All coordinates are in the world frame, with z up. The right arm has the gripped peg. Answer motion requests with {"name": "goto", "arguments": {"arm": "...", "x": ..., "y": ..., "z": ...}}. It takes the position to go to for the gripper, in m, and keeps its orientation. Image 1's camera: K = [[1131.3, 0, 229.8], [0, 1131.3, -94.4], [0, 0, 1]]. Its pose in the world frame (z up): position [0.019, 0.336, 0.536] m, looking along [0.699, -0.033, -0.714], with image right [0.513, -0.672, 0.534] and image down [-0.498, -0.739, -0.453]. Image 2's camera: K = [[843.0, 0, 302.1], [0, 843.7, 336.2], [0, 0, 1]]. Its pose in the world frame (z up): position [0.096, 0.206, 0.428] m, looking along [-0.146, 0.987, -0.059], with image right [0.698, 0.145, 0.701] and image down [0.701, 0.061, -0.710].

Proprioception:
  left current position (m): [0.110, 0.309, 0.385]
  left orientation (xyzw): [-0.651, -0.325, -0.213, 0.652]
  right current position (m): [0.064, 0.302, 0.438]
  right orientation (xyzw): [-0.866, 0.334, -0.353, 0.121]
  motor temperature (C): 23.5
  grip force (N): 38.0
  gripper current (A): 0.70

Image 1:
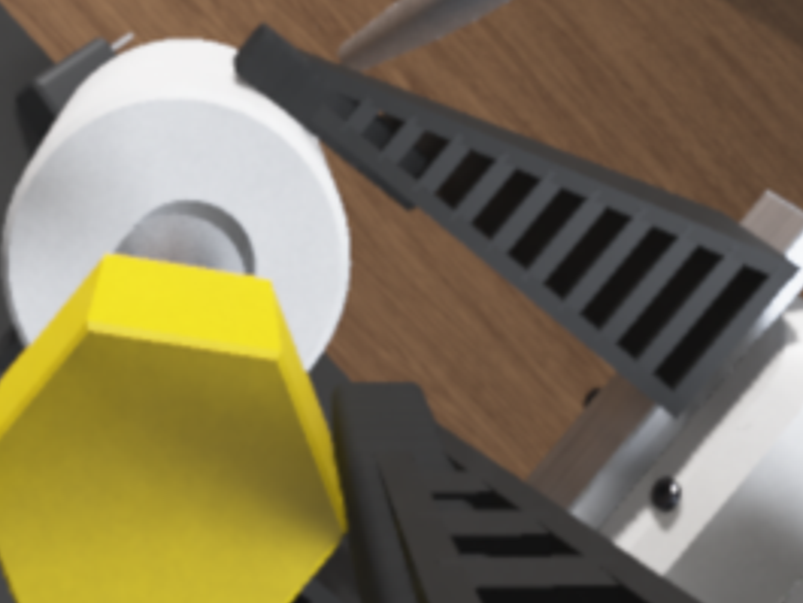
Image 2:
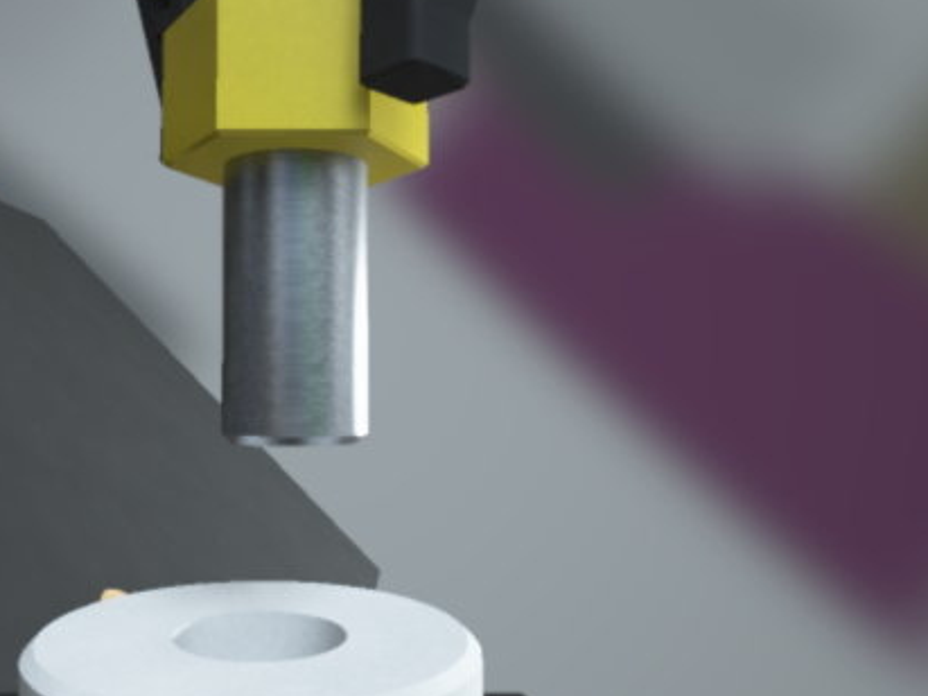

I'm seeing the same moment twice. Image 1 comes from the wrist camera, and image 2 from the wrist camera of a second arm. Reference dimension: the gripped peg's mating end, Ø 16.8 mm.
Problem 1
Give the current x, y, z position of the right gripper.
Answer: [0.064, 0.302, 0.438]

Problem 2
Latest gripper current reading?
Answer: 0.70 A

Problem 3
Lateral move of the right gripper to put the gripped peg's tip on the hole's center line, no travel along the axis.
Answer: {"name": "goto", "arguments": {"arm": "right", "x": 0.062, "y": 0.297, "z": 0.436}}
